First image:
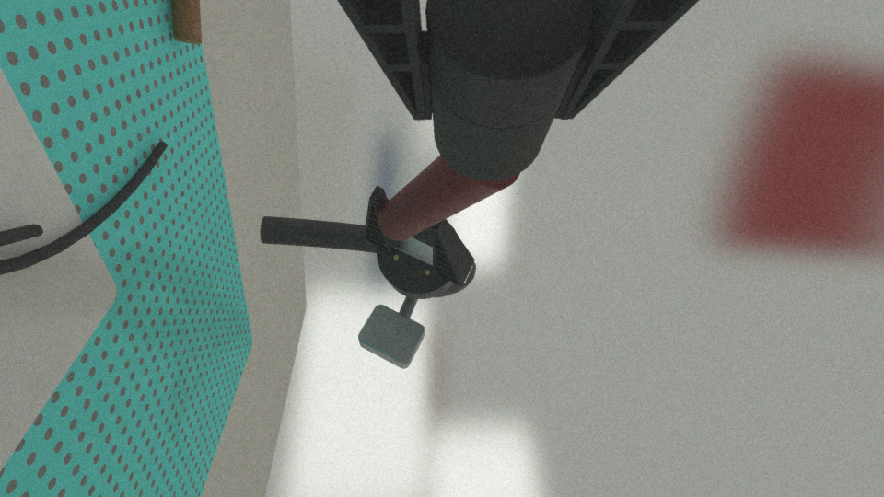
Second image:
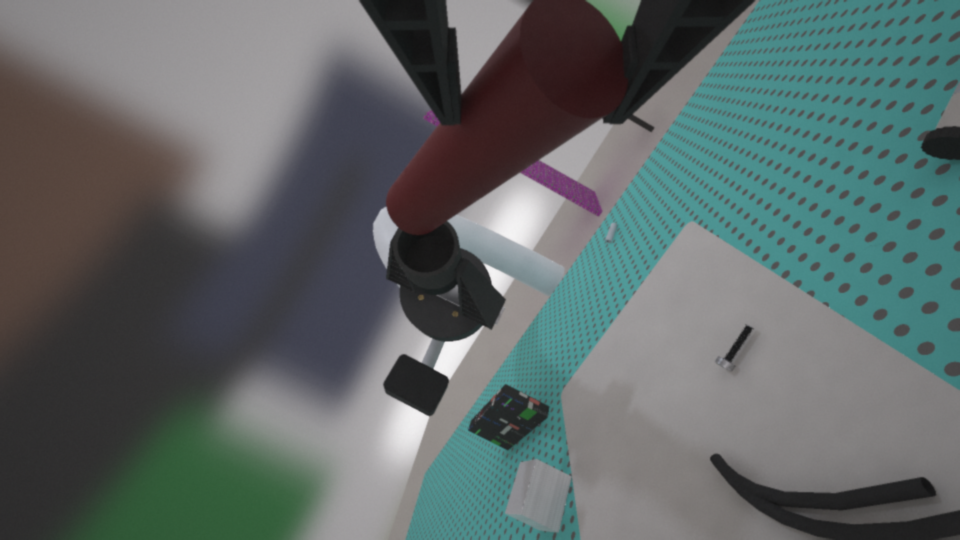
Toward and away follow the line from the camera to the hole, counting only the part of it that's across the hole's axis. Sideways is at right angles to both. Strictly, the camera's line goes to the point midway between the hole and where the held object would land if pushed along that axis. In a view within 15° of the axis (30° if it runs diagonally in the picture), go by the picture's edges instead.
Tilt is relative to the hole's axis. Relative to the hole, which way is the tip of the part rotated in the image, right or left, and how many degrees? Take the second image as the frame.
Left, 21 degrees

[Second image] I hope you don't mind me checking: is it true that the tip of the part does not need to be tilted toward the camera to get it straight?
No

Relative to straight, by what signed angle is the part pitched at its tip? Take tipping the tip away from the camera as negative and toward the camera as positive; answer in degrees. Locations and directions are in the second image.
-16°

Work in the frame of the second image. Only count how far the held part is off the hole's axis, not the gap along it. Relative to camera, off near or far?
Far

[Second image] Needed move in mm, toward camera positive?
10.3 mm
